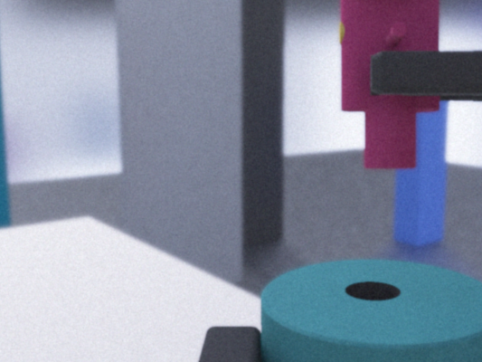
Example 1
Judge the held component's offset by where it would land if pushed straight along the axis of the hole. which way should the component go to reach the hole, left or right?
left
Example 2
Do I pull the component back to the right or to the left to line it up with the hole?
left
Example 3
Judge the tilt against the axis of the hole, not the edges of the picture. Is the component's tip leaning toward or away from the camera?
It's leaning toward the camera.
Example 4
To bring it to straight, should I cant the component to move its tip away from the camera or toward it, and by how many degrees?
Tip away from the camera, 10.9°
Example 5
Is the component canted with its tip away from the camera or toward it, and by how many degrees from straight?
Tip toward the camera, 10.9°
